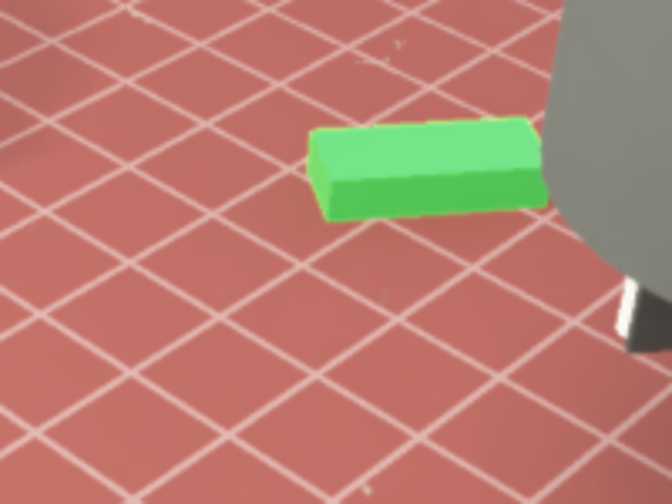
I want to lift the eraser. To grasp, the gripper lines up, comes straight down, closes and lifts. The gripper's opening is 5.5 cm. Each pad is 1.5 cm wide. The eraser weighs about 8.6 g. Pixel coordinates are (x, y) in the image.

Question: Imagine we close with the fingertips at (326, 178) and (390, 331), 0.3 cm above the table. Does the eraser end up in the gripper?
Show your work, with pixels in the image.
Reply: Way in: a finger hits the eraser at (318, 149).
Answer: No
